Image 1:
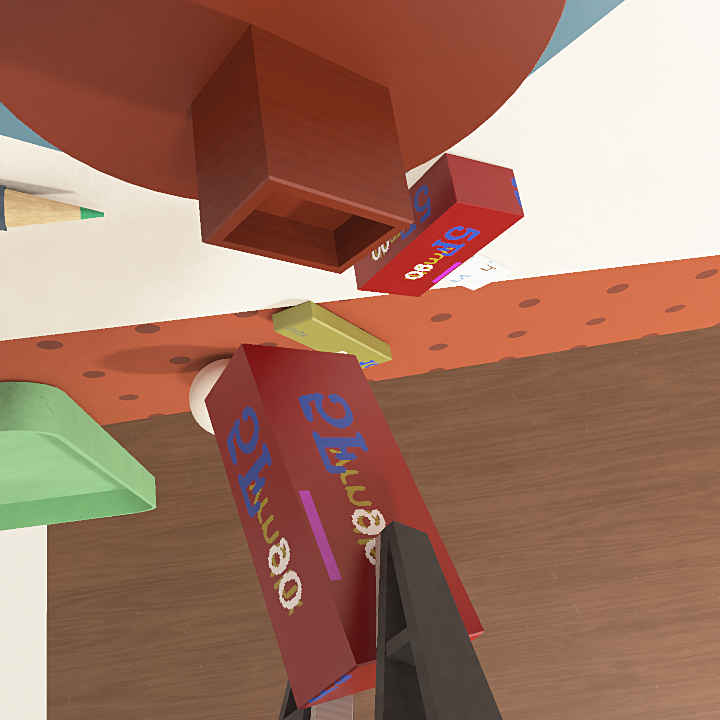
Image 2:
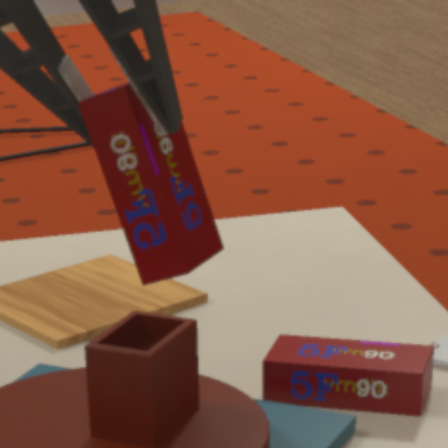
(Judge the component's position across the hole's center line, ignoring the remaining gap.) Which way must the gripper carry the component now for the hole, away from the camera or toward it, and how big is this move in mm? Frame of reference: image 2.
Away from the camera, 5.7 mm.
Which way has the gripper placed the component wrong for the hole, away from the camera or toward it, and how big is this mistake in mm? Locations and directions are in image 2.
Toward the camera, 5.7 mm.
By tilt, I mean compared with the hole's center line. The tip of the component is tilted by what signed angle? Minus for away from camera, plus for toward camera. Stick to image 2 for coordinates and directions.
+11°
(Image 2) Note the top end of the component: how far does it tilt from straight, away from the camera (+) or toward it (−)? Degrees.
11°
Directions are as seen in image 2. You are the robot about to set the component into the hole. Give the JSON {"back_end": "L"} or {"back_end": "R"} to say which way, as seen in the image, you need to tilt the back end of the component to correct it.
{"back_end": "R"}
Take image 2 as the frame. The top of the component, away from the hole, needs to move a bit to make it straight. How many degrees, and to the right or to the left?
17° to the right
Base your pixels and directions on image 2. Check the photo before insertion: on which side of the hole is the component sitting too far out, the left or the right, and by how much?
The right, 12.0 mm
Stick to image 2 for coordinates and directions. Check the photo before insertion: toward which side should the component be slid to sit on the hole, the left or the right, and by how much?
The left, 12.0 mm
